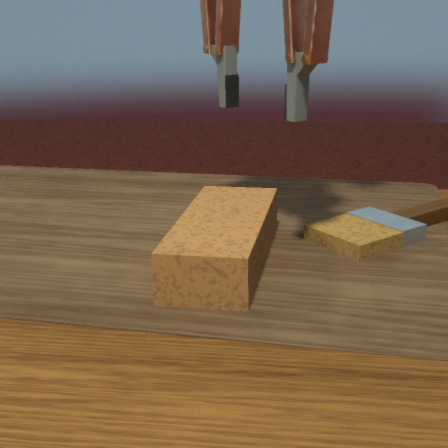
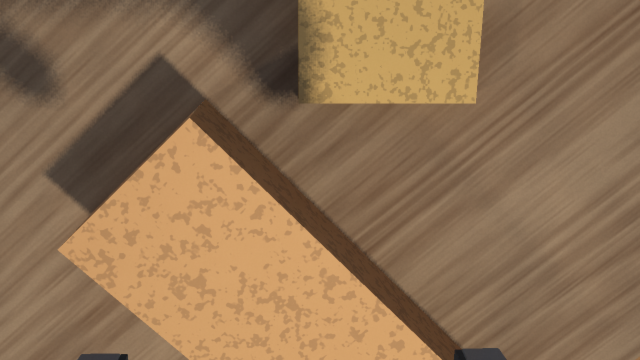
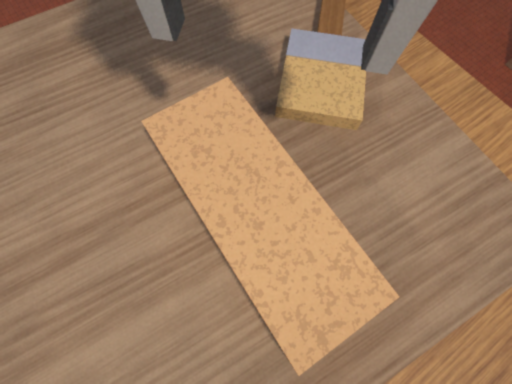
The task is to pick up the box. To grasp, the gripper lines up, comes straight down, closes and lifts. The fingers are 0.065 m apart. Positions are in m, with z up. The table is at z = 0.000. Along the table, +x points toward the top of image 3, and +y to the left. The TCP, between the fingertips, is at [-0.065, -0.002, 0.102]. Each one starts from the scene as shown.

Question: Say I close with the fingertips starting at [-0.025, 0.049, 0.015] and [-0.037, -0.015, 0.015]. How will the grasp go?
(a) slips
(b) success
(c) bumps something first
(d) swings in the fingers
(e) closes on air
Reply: a

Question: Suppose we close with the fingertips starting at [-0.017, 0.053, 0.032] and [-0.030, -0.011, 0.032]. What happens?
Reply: It slips out as the fingers close.

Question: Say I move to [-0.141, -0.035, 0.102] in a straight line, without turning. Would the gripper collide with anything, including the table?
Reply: No
